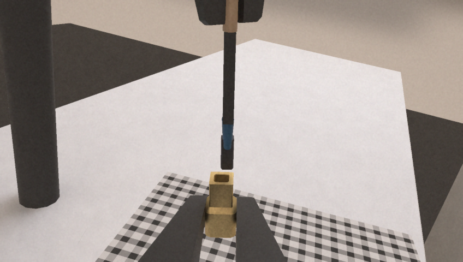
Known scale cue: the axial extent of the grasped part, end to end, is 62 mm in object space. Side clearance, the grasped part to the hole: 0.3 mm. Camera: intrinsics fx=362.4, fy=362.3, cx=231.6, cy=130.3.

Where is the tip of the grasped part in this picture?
(226, 167)
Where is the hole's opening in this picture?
(221, 177)
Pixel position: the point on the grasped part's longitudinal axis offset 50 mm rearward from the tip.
(230, 25)
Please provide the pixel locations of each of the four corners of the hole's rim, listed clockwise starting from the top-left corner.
(214, 173), (229, 174), (228, 182), (213, 181)
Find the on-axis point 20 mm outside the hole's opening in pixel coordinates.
(222, 127)
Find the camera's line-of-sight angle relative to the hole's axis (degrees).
58°
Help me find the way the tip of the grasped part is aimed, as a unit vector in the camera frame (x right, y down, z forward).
[-0.03, 0.93, 0.37]
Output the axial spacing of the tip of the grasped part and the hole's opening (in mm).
2.8 mm
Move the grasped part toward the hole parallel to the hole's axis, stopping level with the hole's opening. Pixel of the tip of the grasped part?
(226, 173)
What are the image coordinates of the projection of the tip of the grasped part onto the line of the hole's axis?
(221, 171)
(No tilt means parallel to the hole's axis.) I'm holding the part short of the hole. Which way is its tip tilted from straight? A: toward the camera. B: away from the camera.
A
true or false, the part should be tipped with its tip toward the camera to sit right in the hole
false
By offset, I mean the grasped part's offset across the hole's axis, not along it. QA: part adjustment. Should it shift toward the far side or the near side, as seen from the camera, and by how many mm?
Near side, 2.8 mm
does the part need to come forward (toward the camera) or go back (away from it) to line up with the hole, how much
forward, 2.8 mm
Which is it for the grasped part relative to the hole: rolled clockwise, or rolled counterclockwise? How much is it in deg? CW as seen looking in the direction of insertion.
Unclear from this view: somewhere between 3° clockwise and 31° counterclockwise. I'd look again from closer, or from another side.
